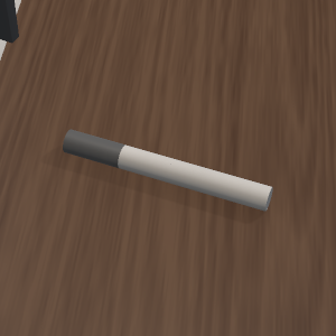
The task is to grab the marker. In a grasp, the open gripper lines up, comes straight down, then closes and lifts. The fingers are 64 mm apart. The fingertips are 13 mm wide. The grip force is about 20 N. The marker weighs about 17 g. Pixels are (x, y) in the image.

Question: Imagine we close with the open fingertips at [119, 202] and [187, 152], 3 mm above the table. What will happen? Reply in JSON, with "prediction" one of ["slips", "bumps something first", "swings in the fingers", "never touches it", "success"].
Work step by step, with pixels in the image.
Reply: Way in: clear.
The fingers overlap it by 13 mm from their tips.
Width at the pads: 21 mm
Once gripped, the pads press on it head-on.
Weight: about 17 g
Center of mass: [164, 168], 3 mm horizontally from the middle of where it's gripped
The pads can hold that.
Answer: {"prediction": "success"}
